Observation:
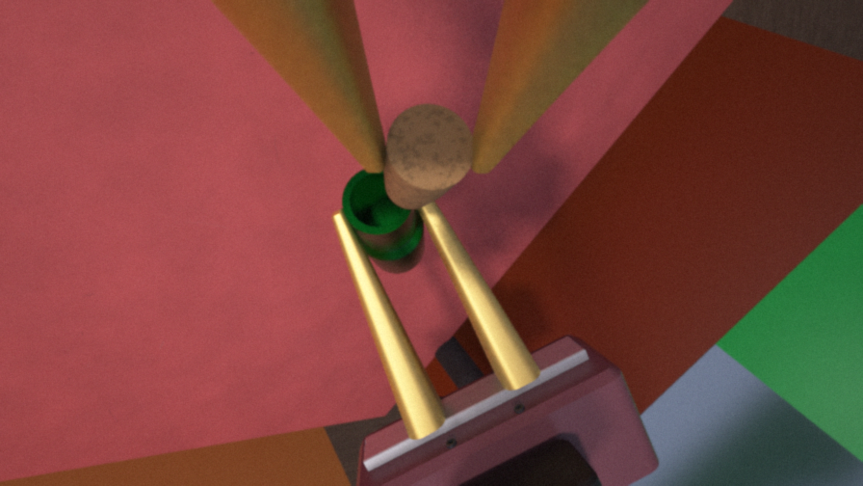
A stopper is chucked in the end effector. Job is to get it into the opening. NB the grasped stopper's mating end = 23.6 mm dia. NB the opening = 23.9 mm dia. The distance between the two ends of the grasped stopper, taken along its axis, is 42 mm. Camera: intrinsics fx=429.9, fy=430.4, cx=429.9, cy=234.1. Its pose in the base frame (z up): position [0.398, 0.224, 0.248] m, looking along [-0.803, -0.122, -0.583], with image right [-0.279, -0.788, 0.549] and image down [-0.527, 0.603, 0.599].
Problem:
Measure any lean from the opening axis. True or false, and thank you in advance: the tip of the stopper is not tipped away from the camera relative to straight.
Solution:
False
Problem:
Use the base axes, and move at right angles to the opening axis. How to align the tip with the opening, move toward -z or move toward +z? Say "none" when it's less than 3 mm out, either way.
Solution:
-z
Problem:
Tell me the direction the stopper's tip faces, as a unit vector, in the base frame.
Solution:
[-0.81, 0.11, -0.58]
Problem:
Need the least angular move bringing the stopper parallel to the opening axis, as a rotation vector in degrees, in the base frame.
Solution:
[-3, 8, 5]
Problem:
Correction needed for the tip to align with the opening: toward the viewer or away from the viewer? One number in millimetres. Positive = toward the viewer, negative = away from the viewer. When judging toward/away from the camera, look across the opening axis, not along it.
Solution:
-4.8
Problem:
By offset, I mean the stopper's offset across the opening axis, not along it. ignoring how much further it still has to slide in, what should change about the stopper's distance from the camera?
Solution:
make it farther
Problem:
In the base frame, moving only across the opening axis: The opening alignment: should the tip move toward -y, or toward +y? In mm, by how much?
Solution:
11.8 mm +y
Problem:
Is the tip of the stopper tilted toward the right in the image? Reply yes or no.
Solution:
no
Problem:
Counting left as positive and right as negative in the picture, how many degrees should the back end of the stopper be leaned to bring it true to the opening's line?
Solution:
8.8°
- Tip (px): (411, 183)
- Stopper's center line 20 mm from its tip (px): (419, 168)
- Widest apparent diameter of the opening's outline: 56 px
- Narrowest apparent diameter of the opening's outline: 53 px
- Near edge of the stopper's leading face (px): (417, 208)
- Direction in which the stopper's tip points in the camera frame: [-0.18, 0.14, 0.97]
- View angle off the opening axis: 16.8°
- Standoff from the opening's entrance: 24.7 mm
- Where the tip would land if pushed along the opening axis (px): (413, 201)
